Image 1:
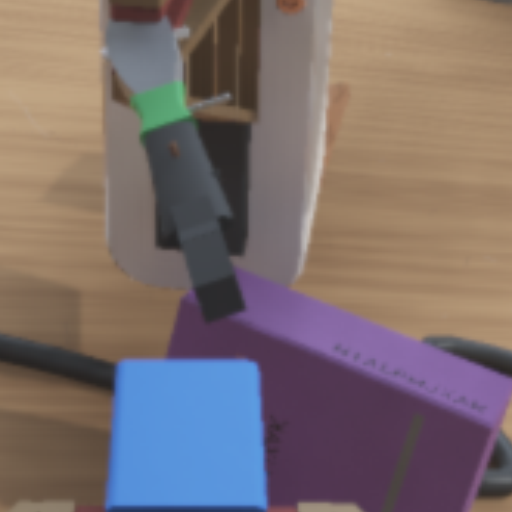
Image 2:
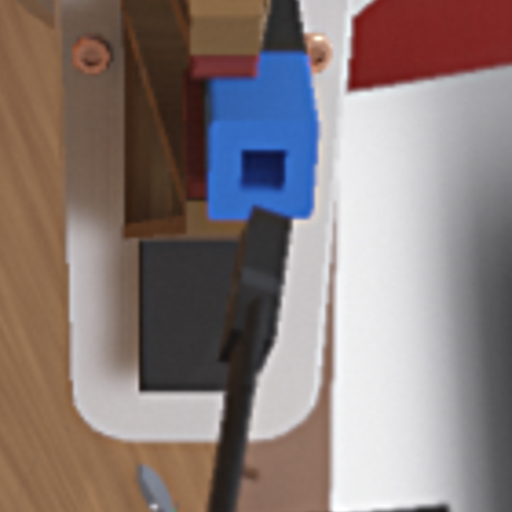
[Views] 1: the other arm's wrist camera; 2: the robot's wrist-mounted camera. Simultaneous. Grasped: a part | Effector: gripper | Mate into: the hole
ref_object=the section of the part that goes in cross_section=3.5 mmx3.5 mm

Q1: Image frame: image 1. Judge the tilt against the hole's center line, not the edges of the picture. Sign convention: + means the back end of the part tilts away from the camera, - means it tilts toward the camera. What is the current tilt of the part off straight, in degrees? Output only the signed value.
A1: +7.9
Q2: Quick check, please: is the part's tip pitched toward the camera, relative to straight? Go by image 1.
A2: Yes
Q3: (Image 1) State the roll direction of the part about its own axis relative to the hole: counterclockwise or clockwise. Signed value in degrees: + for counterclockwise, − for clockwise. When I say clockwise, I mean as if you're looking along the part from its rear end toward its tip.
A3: -16.9
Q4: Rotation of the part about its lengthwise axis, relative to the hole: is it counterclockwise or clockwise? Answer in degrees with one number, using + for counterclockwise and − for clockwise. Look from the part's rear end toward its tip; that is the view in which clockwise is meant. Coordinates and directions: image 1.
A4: -16.9
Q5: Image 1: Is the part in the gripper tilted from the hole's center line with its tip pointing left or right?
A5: right
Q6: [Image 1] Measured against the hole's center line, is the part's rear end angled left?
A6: yes
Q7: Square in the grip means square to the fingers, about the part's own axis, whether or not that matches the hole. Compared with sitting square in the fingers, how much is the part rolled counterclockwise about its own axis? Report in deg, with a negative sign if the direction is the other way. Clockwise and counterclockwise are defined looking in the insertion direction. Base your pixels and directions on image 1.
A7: -16.4
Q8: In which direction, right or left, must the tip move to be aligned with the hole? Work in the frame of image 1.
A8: left
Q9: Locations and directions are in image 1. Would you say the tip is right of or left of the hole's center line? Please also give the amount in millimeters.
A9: right, 2.6 mm
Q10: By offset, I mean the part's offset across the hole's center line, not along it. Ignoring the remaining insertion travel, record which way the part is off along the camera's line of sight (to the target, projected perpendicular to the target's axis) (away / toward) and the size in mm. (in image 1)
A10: Away, 0.7 mm
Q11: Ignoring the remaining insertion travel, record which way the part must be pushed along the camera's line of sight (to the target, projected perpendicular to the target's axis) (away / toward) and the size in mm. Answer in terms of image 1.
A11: Toward, 0.7 mm
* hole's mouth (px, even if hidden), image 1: [186, 416]
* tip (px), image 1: [220, 299]
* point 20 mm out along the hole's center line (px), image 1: [187, 256]
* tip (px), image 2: [266, 227]
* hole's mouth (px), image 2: [263, 170]
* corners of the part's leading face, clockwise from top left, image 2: [253, 203], [293, 217], [279, 250], [239, 236]
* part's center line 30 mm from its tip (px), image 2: [226, 478]
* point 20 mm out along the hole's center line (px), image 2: [275, 286]
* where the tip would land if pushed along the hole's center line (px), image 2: [257, 143]
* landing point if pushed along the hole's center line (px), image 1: [223, 423]
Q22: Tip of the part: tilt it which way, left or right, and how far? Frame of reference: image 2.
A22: 9.0° to the left
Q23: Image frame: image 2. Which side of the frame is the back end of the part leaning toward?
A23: Left
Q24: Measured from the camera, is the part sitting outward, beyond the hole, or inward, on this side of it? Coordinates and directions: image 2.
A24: Inward
